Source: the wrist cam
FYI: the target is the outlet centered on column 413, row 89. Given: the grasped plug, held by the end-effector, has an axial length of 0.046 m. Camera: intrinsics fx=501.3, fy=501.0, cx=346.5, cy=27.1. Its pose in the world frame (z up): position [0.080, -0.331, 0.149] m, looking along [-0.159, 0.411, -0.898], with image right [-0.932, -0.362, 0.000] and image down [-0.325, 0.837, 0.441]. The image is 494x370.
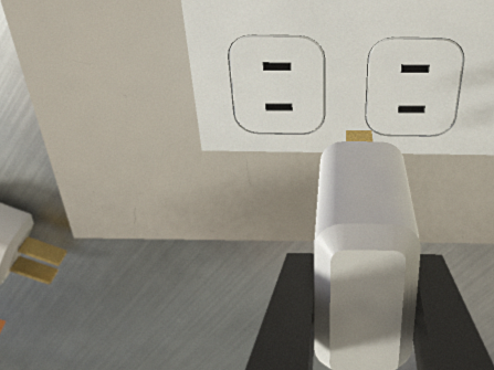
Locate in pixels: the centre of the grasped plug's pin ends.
(358, 154)

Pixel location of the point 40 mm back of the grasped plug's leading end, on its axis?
(364, 286)

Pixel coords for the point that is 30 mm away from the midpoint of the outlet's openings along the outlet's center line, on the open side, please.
(430, 168)

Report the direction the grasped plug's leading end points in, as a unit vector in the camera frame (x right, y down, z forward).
[-0.01, -0.33, 0.94]

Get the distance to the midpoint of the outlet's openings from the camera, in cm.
13.5 cm

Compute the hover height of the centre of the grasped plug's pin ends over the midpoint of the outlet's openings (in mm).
14.0 mm

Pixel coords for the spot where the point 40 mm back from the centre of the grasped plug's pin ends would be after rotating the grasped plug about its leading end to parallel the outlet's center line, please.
(362, 306)

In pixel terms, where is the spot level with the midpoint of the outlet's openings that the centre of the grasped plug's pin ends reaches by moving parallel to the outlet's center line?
(357, 120)

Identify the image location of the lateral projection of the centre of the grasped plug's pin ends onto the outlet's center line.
(420, 121)

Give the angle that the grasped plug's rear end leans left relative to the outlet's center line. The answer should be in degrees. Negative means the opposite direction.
-1

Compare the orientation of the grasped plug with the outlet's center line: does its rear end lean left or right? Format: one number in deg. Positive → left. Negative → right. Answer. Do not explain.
-1

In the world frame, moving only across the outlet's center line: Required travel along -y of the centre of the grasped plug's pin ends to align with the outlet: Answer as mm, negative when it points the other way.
14.6

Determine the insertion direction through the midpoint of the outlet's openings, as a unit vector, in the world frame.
[0.00, 0.00, -1.00]

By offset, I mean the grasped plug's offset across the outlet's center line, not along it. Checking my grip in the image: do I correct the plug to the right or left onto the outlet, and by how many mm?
Right, 15.9 mm

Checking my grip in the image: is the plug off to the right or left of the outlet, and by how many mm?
Left, 15.9 mm

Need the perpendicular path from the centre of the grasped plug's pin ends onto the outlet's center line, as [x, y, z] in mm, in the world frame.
[-10.2, -14.6, 0.0]

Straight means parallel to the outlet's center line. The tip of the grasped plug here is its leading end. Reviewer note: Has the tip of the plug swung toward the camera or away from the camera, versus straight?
The tip has swung 7° away from the camera.

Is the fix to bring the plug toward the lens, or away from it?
Toward the lens, 8.0 mm.

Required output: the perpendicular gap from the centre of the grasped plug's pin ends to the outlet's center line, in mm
17.8 mm
